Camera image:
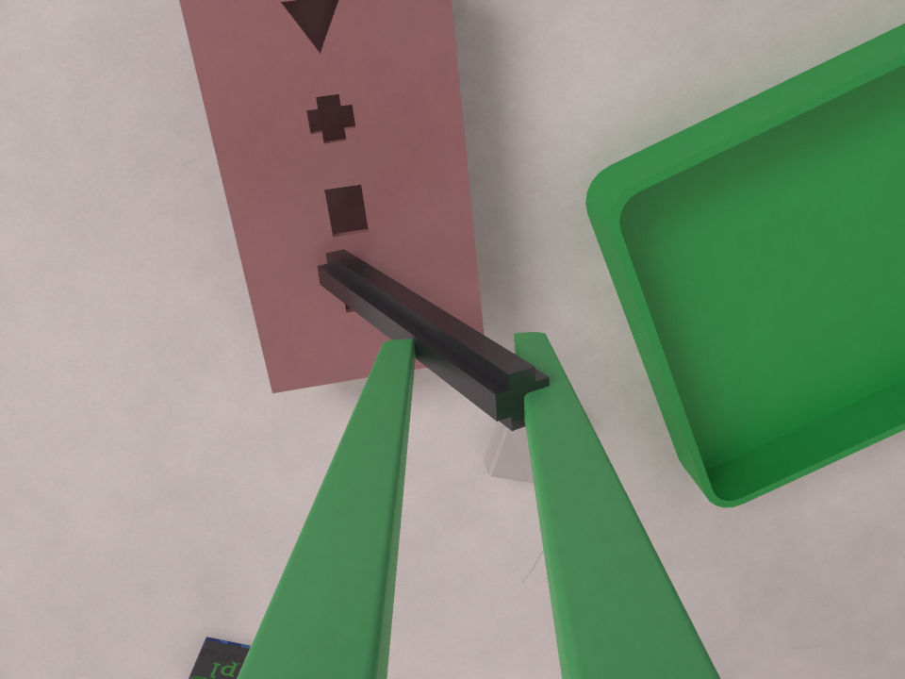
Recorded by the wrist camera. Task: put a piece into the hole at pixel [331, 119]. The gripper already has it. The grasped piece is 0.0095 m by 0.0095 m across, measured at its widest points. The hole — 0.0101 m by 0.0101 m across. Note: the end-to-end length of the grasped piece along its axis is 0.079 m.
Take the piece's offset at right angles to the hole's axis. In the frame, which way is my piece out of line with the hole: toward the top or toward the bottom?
bottom

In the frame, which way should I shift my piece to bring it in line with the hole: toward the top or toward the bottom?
top

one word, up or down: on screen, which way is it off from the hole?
down

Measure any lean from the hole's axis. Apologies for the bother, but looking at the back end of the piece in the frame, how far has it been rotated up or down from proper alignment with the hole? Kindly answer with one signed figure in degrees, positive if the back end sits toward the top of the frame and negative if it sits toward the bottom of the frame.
+4°

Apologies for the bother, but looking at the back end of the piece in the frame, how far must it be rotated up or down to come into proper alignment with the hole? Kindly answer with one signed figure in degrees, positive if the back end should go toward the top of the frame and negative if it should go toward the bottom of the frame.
-4°

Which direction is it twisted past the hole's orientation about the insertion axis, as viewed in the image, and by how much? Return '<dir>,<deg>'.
clockwise,2

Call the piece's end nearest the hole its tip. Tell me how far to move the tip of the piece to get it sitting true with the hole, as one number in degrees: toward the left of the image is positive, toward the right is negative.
-19°

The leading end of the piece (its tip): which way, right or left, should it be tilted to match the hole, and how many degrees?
Right, 19°

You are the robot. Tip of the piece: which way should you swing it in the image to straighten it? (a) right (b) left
a
